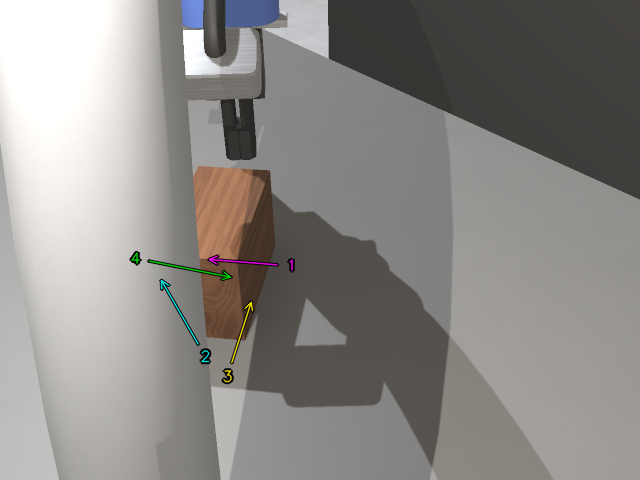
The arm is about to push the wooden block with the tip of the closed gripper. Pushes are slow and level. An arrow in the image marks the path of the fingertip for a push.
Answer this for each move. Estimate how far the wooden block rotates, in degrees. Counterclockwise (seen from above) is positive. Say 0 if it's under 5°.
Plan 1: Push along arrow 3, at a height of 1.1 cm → 13
